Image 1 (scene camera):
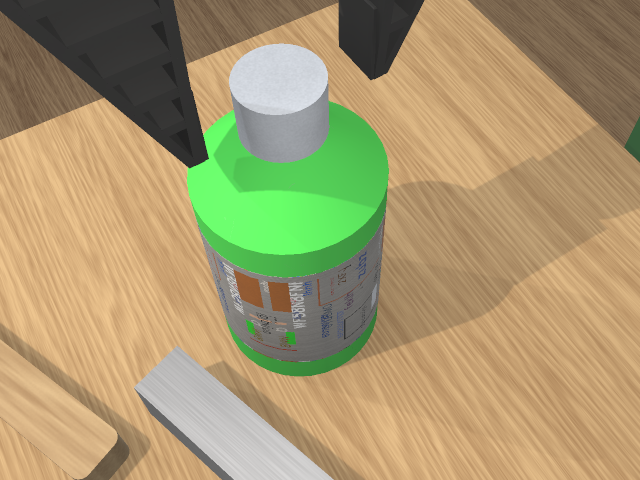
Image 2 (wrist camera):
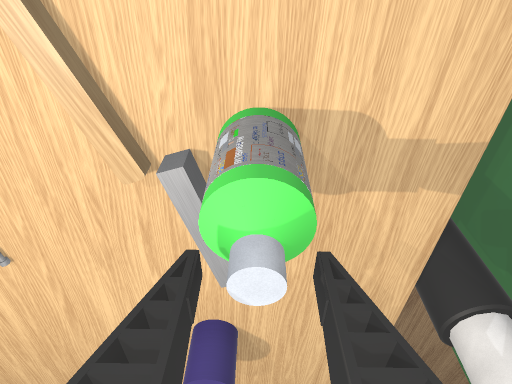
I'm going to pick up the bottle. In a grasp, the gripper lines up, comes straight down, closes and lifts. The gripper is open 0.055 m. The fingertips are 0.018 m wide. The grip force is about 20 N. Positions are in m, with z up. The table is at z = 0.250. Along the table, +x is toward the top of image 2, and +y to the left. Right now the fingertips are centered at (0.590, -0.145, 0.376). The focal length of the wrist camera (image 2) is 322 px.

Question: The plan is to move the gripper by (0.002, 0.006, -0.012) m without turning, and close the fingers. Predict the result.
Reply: It's held firmly, and lifts cleanly.

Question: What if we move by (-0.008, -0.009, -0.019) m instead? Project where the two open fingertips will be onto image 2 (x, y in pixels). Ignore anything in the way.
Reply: (224, 246) and (325, 248)

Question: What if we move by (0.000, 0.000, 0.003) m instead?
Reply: (200, 267) and (315, 269)

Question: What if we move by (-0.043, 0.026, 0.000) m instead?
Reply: (162, 314) and (260, 315)

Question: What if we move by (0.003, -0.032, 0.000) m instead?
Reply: (268, 260) and (383, 261)

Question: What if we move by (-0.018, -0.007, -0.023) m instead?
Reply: (221, 253) and (317, 255)

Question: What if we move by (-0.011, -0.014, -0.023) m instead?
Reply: (233, 244) and (331, 245)

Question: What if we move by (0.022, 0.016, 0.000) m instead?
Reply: (160, 228) and (283, 230)

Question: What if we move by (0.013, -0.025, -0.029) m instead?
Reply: (253, 204) and (356, 206)
